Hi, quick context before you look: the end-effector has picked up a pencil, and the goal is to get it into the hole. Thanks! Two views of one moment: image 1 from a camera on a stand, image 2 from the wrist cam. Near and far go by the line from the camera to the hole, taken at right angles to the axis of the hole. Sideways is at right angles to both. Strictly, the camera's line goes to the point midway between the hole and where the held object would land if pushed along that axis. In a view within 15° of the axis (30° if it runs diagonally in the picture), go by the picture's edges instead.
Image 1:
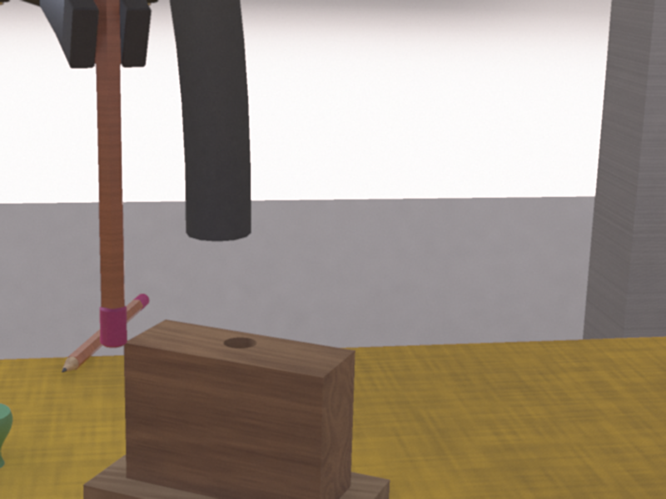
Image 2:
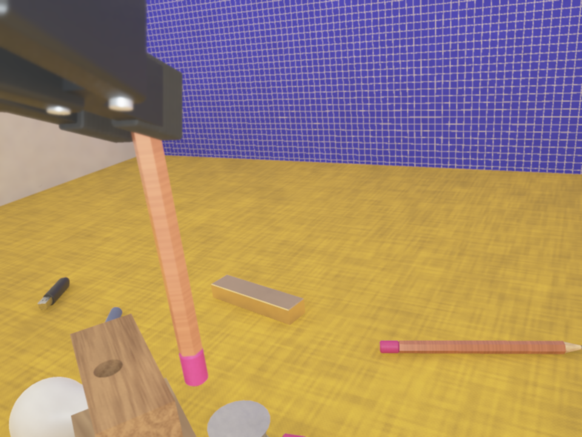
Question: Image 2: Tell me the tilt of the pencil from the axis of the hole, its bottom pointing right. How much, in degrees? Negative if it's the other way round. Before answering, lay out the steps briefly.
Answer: Bottom at (197, 380)
50 mm back along its center line: (172, 263)
If it were straight, that would be at (173, 263)
The difference has a component of 0.4 px left
At about 2.96 px/mm, that's 0.4 / 2.96 = 0.1 mm
Its top leans asin(0.1 / 50) = 0° that way
So: 0

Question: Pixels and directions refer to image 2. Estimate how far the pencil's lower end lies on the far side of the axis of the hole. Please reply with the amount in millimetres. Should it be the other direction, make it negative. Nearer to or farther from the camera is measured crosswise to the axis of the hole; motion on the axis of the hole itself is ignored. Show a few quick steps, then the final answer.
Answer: Image 2: bottom at (197, 380), hole at (108, 368)
Image 1: bottom at (113, 344), hole at (240, 342)
Let g be the gap along the axis, d the offset away from image 2's camera, and s the offset to the right in image 2
s ≈ 31.5 mm
In image 2 it looks -15.5 mm out along the axis: 0.84 g + 0.54 d - 0.04 s = -15.5
In image 1 it looks -42.7 mm across the axis (right is positive): 0.84 d - 0.54 s = -42.7
Solving: g = 2.7 mm, d = -30.6 mm
So: -30.6
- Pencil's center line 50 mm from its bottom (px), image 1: (110, 200)
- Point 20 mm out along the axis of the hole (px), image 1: (240, 288)
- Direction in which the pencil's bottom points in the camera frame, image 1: [-0.03, 0.97, 0.25]
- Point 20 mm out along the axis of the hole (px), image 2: (96, 327)
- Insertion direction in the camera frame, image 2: [0.10, 0.93, 0.36]
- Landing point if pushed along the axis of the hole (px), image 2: (198, 386)
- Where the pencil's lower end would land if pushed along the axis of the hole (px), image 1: (114, 352)

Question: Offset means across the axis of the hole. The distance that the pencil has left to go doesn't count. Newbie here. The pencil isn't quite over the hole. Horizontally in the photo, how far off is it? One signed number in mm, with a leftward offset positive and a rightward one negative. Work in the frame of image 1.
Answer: +43.1 mm

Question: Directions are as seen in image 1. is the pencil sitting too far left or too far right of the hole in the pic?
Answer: too far left
